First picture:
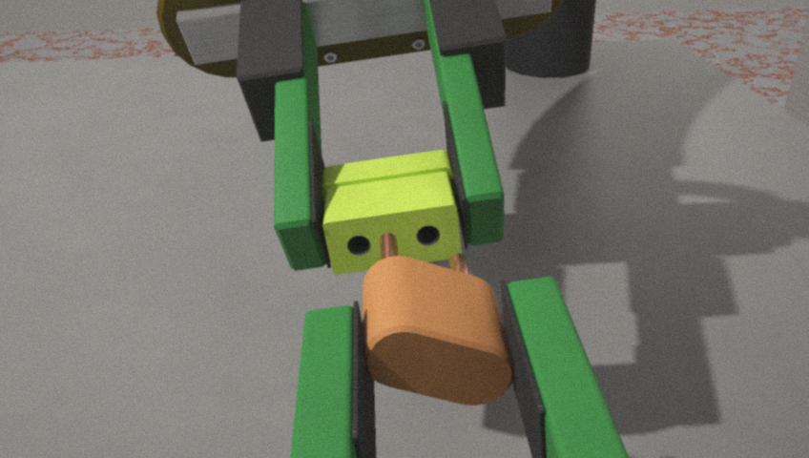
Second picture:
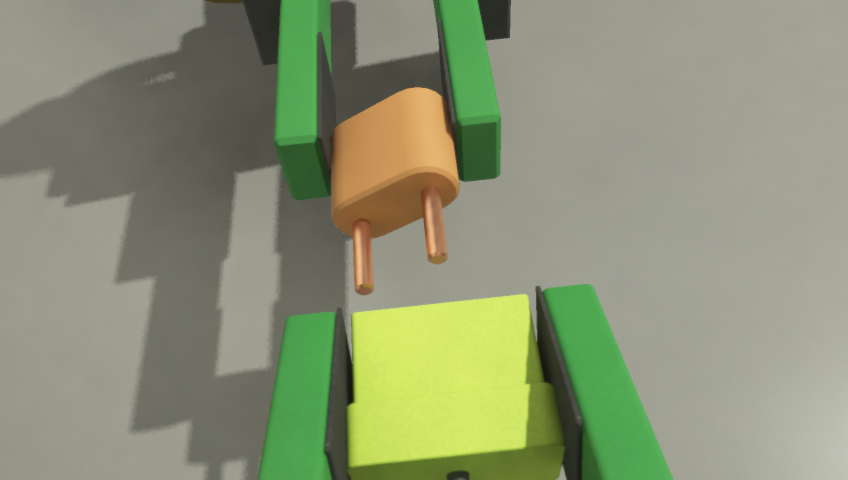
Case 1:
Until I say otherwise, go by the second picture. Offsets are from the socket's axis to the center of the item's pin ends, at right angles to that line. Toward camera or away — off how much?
2.8 mm toward the camera.
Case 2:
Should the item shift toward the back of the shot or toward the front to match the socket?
Toward the back
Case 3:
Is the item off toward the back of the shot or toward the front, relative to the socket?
Toward the front
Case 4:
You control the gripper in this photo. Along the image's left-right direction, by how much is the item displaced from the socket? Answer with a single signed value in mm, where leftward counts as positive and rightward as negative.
+7.7 mm
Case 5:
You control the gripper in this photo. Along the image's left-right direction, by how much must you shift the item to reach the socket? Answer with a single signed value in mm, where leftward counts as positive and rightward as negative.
-7.7 mm
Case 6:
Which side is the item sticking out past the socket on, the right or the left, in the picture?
left
